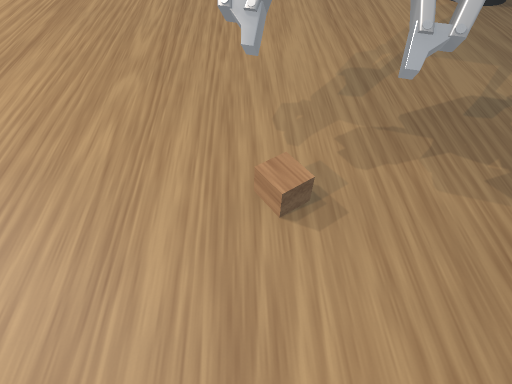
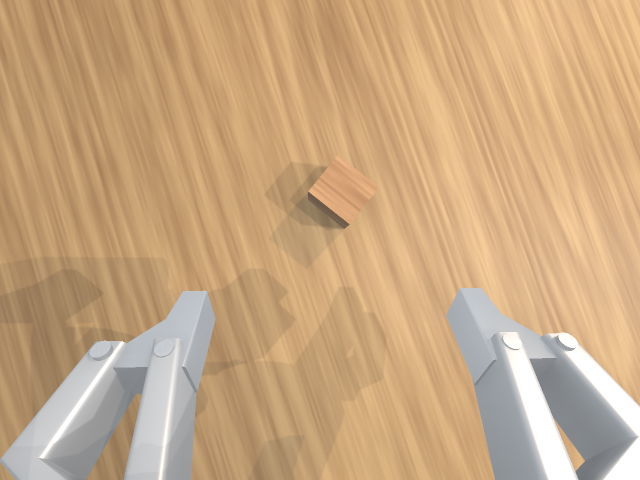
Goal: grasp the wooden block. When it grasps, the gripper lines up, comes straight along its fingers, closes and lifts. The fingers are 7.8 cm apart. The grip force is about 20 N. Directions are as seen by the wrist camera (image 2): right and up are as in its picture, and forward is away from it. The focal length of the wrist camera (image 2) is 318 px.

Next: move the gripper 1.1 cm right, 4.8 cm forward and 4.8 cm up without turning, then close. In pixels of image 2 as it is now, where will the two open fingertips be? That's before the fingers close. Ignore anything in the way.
(269, 182) and (433, 183)

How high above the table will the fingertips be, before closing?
1.7 cm

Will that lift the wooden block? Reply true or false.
true

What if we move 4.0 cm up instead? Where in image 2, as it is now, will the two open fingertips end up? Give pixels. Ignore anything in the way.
(211, 180) and (452, 182)

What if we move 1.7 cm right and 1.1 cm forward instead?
(269, 299) and (484, 296)

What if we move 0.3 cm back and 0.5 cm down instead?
(208, 325) and (456, 321)

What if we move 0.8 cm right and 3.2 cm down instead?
(237, 406) and (476, 399)
